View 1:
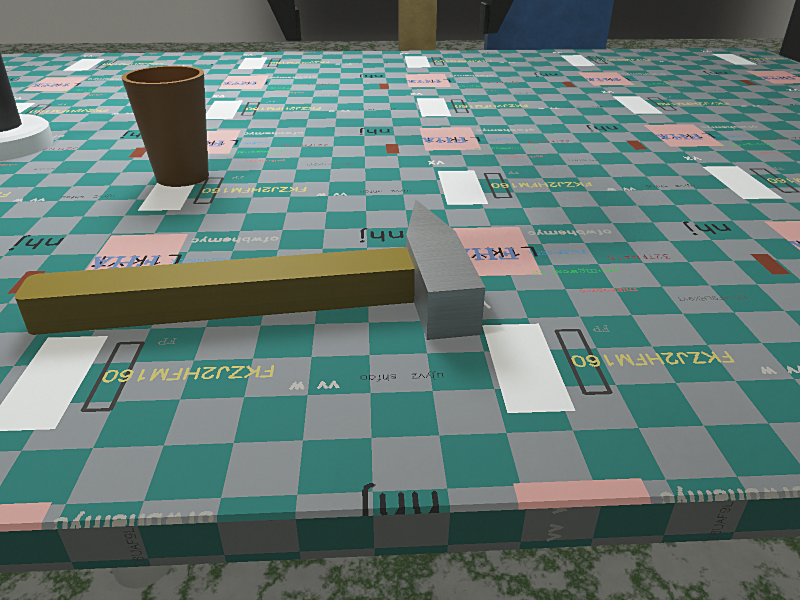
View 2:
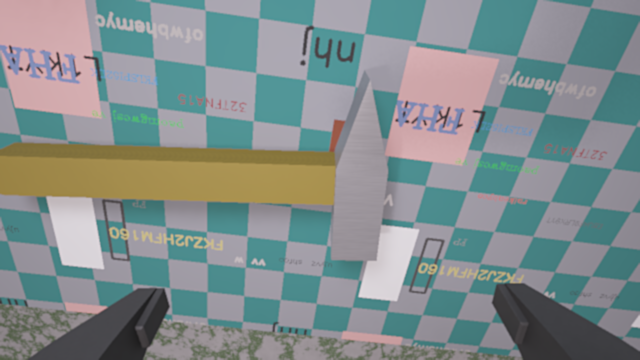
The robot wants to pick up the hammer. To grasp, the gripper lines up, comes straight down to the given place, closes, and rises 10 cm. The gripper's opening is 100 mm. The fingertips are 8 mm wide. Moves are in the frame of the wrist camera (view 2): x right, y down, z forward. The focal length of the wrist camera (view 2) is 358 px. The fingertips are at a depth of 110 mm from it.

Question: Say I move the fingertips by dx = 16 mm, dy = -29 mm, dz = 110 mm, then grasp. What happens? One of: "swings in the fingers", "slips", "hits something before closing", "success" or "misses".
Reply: misses

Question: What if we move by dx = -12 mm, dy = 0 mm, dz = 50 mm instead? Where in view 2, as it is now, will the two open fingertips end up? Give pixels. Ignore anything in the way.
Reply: (188, 260) and (411, 257)

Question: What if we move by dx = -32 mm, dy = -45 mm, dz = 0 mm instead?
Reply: (64, 150) and (388, 143)

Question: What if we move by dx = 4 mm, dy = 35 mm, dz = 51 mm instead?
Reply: (224, 335) and (445, 333)

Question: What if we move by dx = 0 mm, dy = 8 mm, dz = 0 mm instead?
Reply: (168, 322) and (493, 318)
